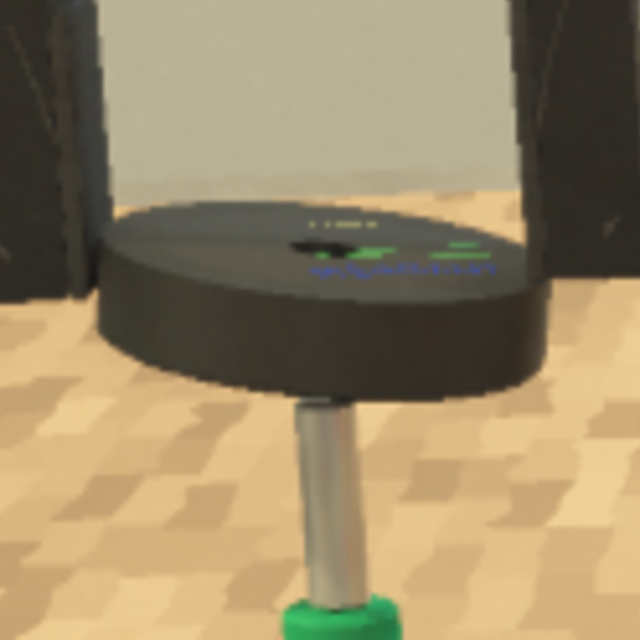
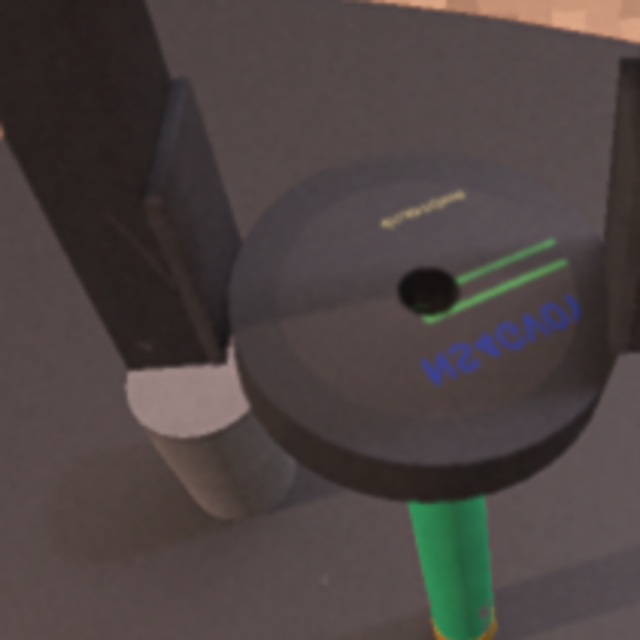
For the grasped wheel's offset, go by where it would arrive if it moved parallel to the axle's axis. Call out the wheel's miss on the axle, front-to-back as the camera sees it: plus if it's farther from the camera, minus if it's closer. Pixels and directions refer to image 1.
-2 mm
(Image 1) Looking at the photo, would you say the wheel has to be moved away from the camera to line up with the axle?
Yes
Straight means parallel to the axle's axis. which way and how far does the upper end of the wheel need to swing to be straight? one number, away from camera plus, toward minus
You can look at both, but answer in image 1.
+2.0°
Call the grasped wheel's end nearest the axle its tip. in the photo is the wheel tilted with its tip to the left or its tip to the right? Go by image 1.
left
